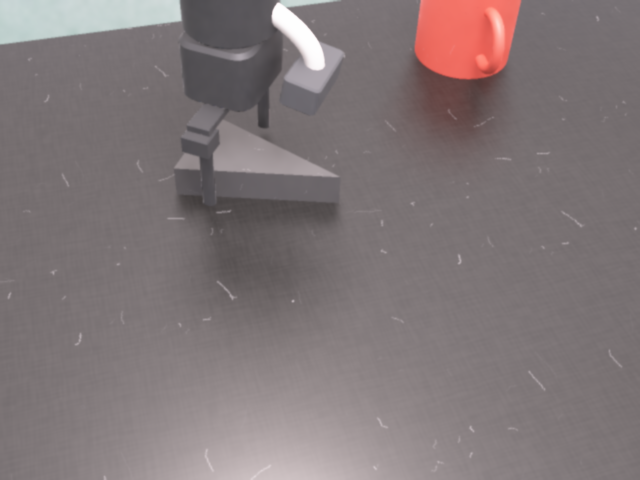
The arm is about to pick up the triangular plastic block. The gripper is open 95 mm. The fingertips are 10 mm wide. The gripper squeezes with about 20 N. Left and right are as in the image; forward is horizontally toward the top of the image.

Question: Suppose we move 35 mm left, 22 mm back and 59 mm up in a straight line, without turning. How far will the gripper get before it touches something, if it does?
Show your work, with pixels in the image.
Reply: Path of the gripper's tip: (238, 161) to (186, 119)
Height above the table: 8 mm to 66 mm
Nothing is in the way.
Answer: All the way
